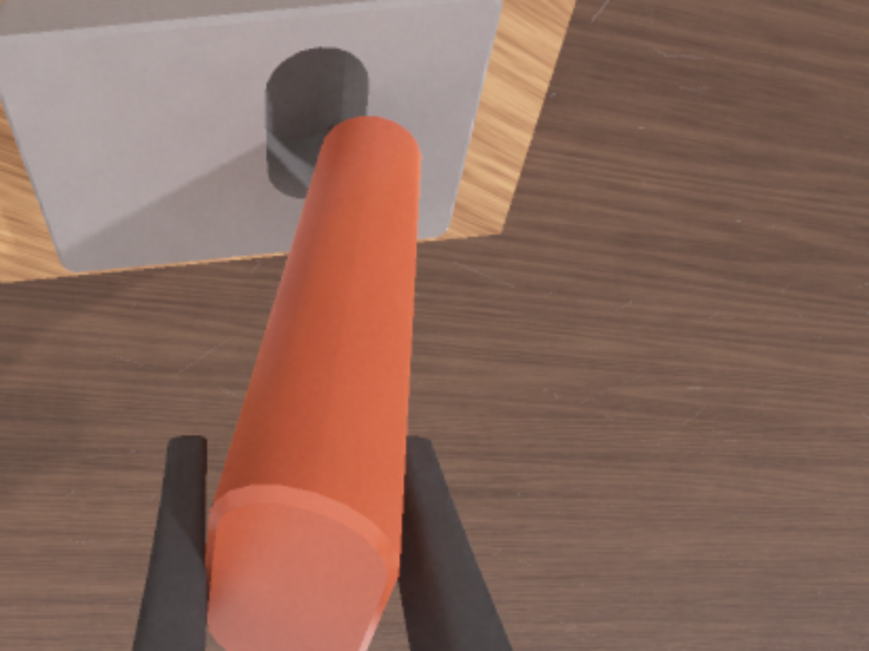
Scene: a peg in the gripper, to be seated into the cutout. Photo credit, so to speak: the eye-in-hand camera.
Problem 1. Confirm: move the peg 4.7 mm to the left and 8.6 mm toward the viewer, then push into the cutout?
No. Tilt the peg's tail end 15.6° to the right and 15.5° away from the viewer, pivoting on its tip. Turn it 6.5° anticlockwise, as seen from its tail end. Then make that move, and guide it straight in.
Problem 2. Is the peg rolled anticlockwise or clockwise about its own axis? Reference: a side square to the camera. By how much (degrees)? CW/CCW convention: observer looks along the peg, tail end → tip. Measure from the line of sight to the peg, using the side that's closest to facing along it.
clockwise, 1.6°
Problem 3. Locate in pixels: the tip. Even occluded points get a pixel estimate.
(361, 198)
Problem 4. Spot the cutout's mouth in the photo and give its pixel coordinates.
(315, 130)
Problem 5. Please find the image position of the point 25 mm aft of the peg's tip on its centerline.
(345, 284)
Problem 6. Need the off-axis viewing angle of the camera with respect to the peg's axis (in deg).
34.7°
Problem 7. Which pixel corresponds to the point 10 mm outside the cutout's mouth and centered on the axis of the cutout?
(324, 163)
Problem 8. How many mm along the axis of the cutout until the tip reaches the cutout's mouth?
13.1 mm
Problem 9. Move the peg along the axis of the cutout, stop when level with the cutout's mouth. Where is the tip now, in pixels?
(347, 153)
